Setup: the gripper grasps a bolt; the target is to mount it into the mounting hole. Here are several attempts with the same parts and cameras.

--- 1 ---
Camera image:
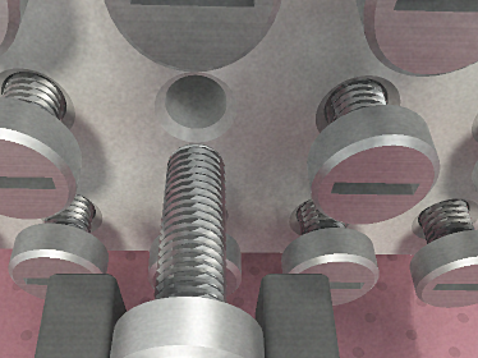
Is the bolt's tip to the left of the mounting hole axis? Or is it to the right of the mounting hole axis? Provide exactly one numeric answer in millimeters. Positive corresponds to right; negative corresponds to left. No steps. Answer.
0.3
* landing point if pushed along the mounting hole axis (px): x=196, y=130

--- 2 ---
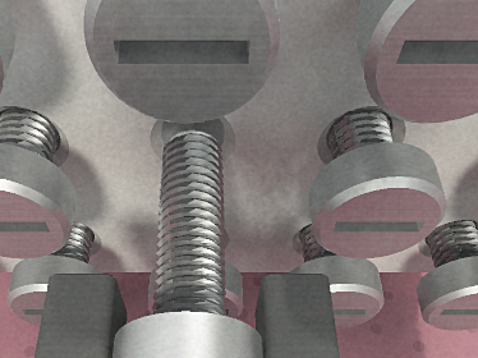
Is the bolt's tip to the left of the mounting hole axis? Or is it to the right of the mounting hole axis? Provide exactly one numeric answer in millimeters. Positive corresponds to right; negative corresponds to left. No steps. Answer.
0.0
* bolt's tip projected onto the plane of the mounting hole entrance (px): x=193, y=141

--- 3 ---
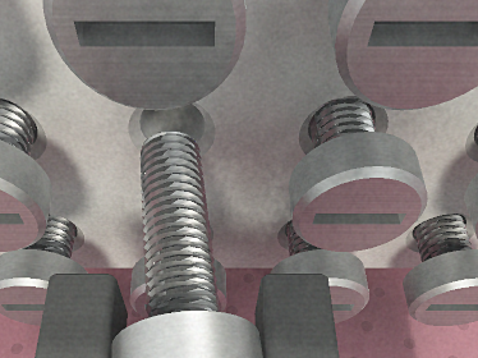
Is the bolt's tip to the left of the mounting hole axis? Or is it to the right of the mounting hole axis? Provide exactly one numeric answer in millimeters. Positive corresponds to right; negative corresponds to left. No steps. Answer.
-0.2
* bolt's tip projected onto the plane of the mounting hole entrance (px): x=170, y=140

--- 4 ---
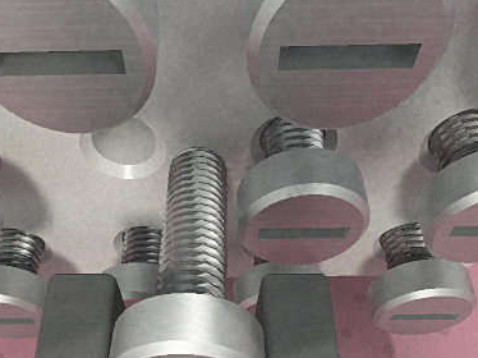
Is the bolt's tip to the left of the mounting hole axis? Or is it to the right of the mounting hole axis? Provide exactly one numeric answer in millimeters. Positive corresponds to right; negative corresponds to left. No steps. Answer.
15.1
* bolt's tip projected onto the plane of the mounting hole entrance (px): x=198, y=166

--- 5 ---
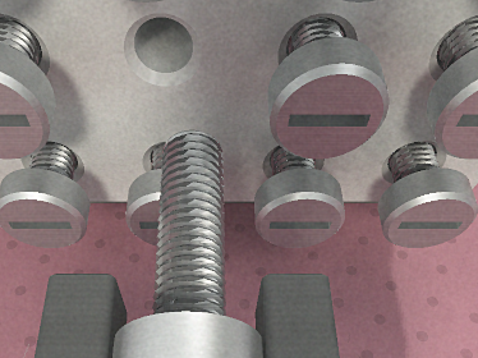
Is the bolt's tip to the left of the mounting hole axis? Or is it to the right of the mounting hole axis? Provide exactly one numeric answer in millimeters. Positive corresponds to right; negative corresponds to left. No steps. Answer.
7.0
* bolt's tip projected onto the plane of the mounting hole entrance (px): x=194, y=65

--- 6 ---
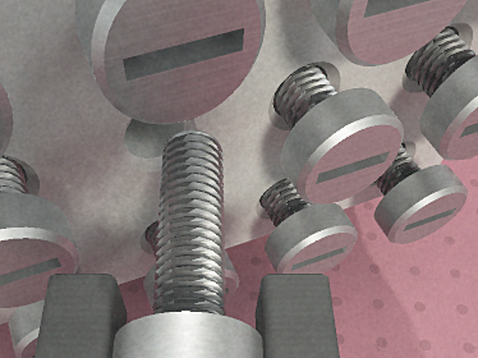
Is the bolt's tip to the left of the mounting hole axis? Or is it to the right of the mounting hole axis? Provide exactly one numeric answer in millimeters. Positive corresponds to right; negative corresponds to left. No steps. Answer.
5.3
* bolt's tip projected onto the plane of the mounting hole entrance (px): x=180, y=127

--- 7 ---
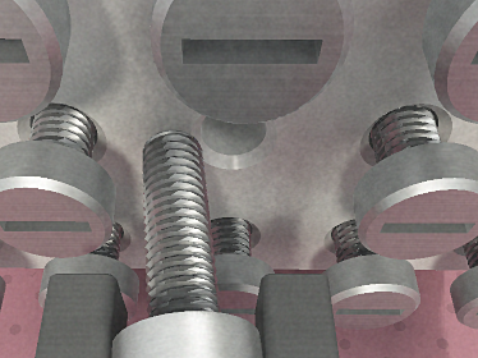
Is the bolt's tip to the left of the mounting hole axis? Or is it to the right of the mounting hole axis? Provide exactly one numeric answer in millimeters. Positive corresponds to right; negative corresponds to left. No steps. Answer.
-12.0
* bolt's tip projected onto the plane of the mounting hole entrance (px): x=172, y=144

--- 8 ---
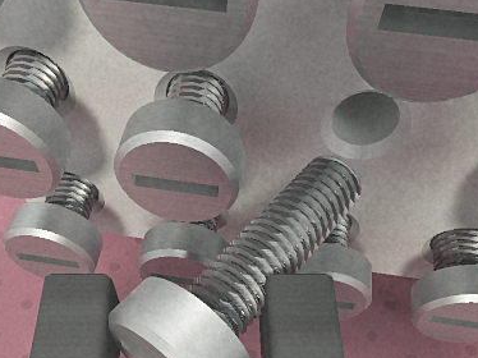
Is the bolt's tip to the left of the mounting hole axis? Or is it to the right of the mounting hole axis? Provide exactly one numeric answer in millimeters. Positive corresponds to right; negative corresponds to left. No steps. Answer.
-5.2
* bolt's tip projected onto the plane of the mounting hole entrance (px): x=336, y=137
